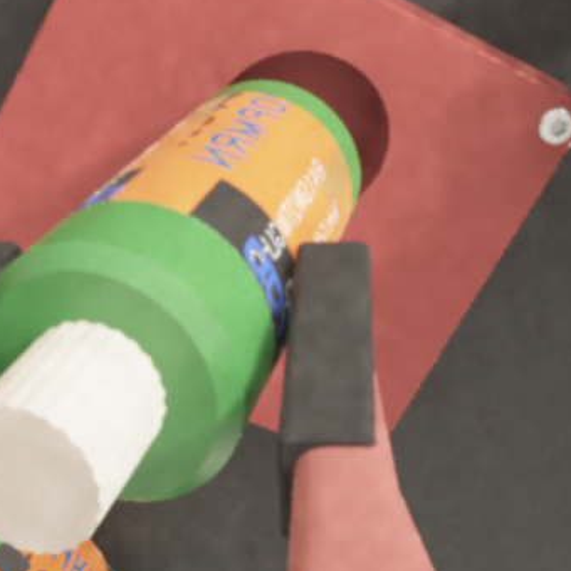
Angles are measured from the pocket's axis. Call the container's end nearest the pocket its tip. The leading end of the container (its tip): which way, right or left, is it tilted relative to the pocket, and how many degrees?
Right, 20°

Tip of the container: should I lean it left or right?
Left.

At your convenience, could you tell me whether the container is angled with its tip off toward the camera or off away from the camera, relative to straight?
Away

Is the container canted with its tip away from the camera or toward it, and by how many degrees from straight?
Tip away from the camera, 2°

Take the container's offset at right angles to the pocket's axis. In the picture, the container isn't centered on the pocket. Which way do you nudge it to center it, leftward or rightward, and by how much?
Rightward, 5 mm
